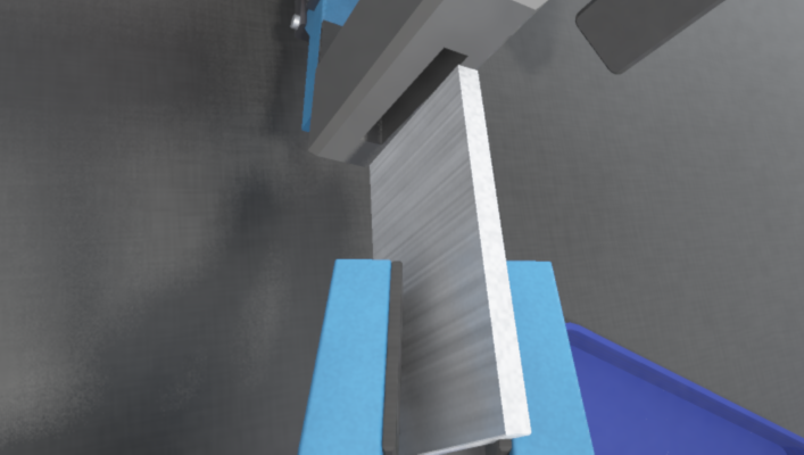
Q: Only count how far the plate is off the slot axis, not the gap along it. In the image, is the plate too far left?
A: No

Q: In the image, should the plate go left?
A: Yes

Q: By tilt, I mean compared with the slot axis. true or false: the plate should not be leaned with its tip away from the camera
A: true

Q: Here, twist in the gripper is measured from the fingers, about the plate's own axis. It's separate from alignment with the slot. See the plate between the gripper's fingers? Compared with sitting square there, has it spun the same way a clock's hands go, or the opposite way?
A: It has spun the same way as a clock's hands, by 28°.

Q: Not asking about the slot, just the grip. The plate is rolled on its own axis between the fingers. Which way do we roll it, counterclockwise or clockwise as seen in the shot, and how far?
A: Counterclockwise, 28°

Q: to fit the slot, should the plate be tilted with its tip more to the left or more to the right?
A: right

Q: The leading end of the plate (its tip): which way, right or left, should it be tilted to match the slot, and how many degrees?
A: Right, 4°

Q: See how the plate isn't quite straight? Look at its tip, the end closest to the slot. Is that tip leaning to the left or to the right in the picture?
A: Left

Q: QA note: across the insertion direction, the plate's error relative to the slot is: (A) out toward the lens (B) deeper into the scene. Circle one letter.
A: A

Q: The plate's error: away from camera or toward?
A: Toward the camera.

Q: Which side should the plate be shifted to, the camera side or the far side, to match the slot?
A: The far side, 3.1 mm.
